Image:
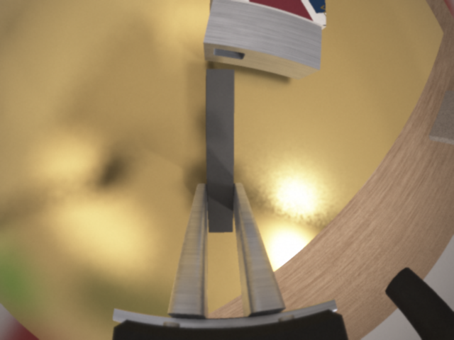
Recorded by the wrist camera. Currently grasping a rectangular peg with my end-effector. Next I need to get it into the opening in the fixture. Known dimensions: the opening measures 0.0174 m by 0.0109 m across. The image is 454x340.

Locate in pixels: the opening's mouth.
(229, 54)
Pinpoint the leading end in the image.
(219, 71)
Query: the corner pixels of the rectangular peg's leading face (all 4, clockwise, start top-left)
(205, 69), (234, 69), (232, 73), (206, 73)
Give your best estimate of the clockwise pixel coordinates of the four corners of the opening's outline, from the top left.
(213, 48), (245, 53), (242, 59), (213, 55)
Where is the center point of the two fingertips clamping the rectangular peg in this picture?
(219, 189)
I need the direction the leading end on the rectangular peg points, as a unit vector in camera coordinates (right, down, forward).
[0.00, -0.97, -0.23]
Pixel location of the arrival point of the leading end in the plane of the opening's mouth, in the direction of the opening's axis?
(222, 55)
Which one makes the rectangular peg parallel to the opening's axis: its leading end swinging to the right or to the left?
Right
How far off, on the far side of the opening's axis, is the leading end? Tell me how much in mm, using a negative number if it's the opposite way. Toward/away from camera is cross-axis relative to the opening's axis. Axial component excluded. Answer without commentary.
4.5
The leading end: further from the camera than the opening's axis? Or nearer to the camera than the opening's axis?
Further
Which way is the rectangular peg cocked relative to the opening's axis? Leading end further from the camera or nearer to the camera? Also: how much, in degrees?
0.1° nearer
